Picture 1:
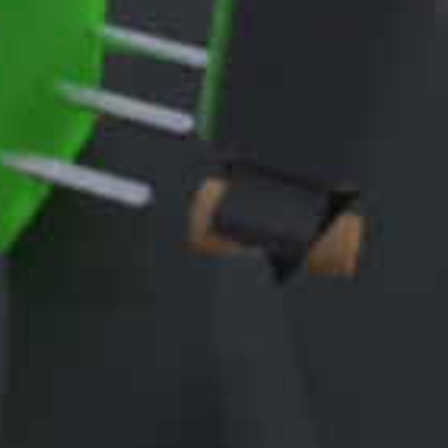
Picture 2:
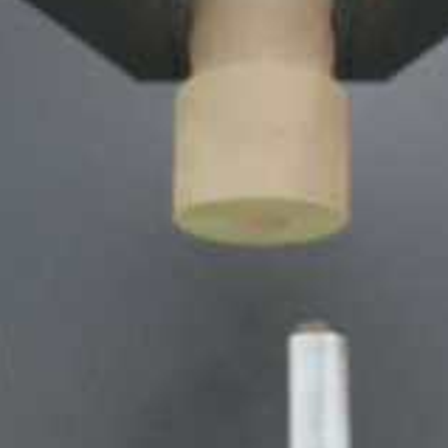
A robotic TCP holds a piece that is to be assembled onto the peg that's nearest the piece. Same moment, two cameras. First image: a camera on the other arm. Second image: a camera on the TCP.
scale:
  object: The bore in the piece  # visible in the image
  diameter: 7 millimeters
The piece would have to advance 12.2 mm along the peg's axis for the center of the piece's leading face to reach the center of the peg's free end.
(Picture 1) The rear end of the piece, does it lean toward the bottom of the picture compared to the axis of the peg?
no
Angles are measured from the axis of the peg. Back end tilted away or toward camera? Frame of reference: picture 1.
toward
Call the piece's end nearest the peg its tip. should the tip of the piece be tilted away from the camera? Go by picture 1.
no
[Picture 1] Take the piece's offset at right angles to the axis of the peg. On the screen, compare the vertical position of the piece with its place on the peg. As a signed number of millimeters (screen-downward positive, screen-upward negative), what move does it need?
+0.8 mm
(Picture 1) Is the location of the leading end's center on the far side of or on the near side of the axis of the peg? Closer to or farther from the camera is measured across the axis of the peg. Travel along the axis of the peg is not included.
far side
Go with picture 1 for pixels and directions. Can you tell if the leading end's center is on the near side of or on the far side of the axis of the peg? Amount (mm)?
far side, 6.5 mm
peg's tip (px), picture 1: [150, 201]
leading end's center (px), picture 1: [200, 213]
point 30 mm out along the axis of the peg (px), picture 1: [263, 236]
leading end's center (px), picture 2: [261, 222]
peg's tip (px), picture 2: [317, 326]
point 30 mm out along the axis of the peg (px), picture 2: [312, 52]
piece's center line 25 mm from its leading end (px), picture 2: [262, 1]
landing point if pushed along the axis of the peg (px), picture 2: [261, 335]
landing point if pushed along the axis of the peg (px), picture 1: [156, 200]
